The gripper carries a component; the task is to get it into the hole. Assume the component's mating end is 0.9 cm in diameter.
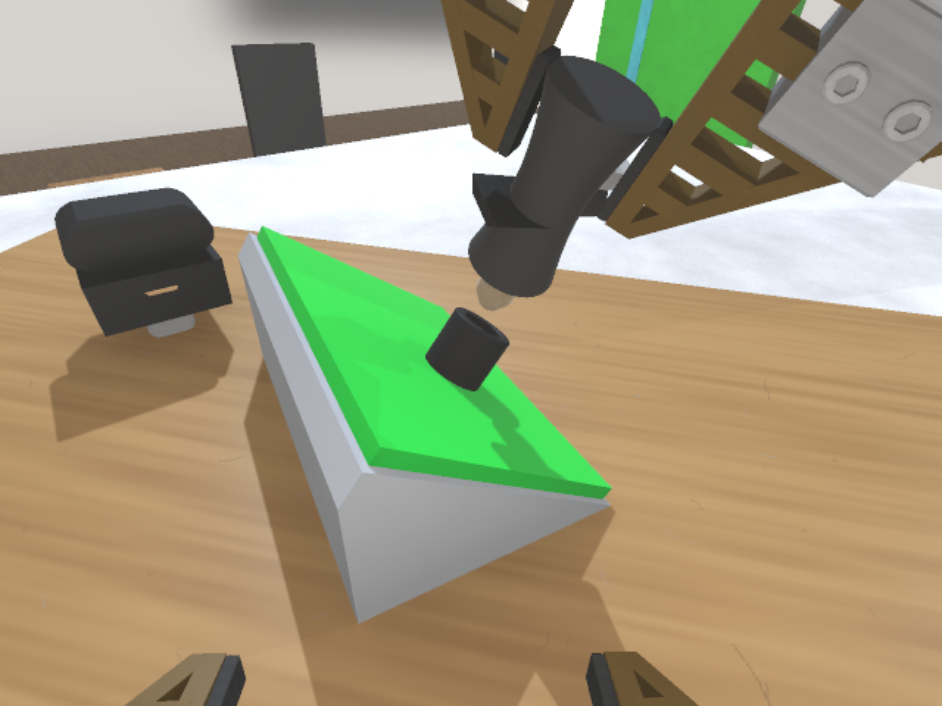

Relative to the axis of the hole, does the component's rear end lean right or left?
left

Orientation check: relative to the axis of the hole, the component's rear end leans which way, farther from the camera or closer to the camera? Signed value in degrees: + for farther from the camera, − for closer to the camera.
-37

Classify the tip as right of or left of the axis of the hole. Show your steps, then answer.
Tip at x=489, y=301, hole at x=483, y=324
Gap along the axis ≈ 5.8 mm
Pushed straight in, it lands at x=475, y=322
Its miss has a component of 8.1 px left
Scale that way ≈ 4.17 px/mm
Offset = 8.1 / 4.17 = 1.9 mm
Final answer: left

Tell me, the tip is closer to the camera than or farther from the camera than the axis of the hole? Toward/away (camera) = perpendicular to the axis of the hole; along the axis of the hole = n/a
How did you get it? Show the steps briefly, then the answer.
Tip at x=489, y=301, hole at x=483, y=324
Gap along the axis ≈ 5.8 mm
Pushed straight in, it lands at x=475, y=322
Its miss has a component of 2.4 px closer to the camera
Scale that way ≈ 0.75 px/mm
Offset = 2.4 / 0.75 = 3.2 mm
Final answer: closer
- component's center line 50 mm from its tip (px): x=603, y=95
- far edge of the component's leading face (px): x=493, y=294
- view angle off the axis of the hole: 80°
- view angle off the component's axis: 46°
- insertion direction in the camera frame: [-0.54, 0.80, 0.27]
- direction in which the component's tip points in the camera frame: [-0.31, 0.52, 0.79]
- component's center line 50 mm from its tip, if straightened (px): x=624, y=99
